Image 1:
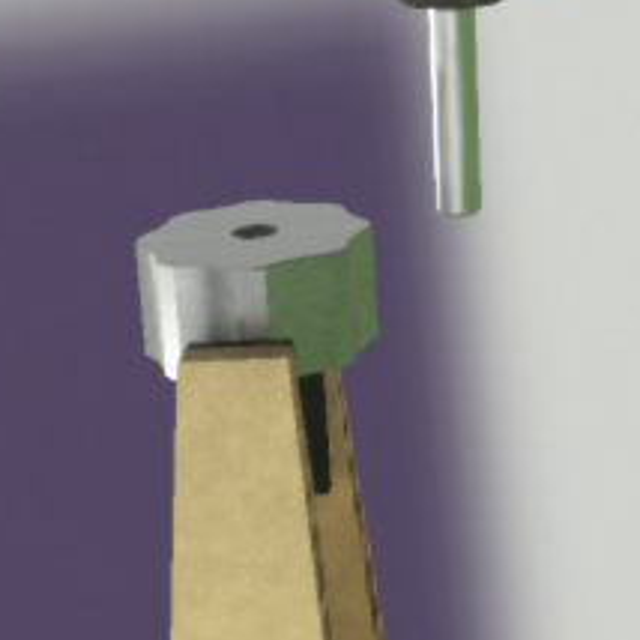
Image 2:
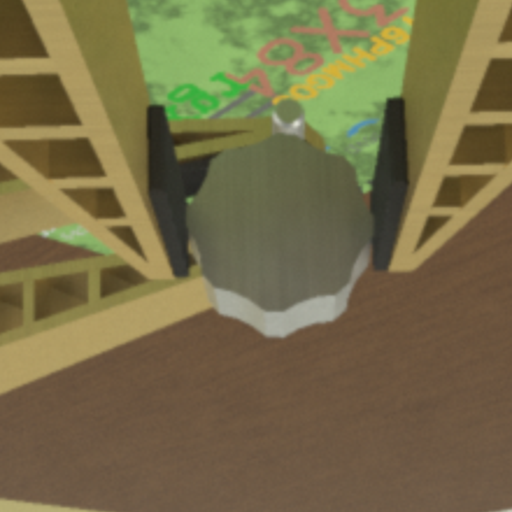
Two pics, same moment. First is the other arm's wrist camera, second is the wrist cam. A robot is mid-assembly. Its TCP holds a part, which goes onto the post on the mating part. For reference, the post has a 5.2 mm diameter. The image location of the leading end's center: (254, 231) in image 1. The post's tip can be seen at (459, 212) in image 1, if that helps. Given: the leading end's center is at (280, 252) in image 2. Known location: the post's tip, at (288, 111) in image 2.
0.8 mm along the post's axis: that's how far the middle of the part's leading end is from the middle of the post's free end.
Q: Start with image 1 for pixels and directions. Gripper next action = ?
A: Shift the part 0.0238 m right. Then slide it straight on.
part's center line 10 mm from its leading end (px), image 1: (261, 313)
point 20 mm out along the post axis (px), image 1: (464, 372)
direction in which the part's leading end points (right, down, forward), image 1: [-0.04, -0.98, -0.22]
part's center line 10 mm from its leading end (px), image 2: (279, 229)
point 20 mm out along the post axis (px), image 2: (289, 48)
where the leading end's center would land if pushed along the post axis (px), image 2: (280, 254)
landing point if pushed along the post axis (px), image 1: (254, 224)
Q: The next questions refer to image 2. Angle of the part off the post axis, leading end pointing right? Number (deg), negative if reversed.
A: 1
